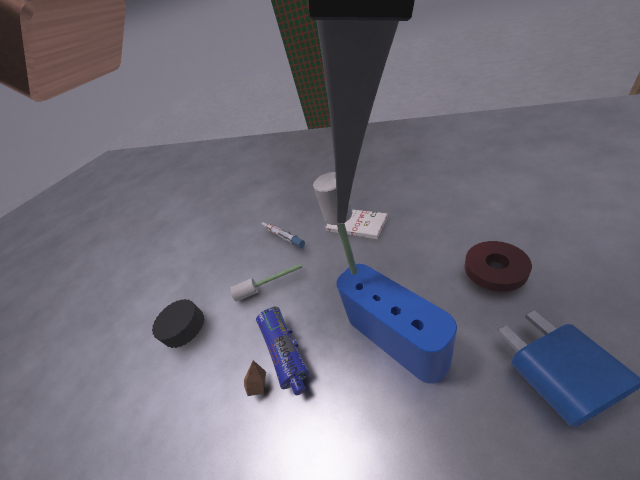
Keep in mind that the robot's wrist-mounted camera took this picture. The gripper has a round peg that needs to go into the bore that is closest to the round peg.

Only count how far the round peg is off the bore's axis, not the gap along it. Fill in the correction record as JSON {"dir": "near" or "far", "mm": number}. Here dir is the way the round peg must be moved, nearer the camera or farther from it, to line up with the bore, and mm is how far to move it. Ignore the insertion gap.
{"dir": "near", "mm": 2.2}
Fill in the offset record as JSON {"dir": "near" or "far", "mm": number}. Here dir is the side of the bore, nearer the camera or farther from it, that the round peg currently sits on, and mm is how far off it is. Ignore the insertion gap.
{"dir": "far", "mm": 2.2}
